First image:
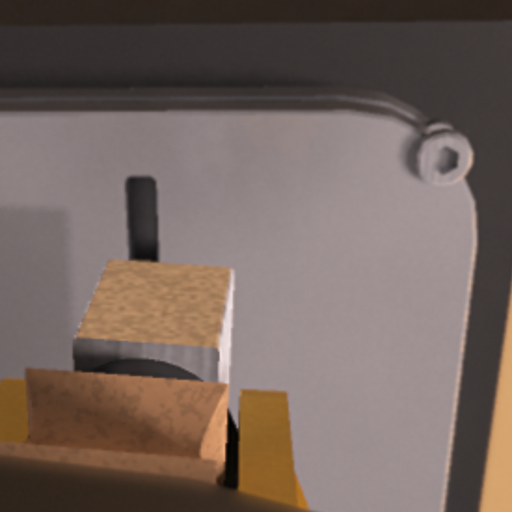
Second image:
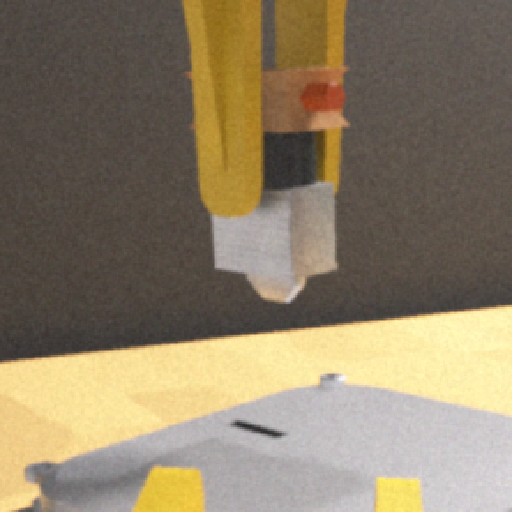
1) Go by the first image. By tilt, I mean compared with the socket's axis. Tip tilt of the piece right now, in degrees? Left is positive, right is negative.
-3°
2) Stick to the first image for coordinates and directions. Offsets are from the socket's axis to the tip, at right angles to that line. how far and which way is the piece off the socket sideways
5.9 mm right
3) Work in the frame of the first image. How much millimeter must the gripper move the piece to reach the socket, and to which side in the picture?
5.9 mm to the left
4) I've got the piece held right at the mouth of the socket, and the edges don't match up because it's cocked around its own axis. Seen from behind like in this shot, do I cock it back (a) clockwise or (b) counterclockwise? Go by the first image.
b
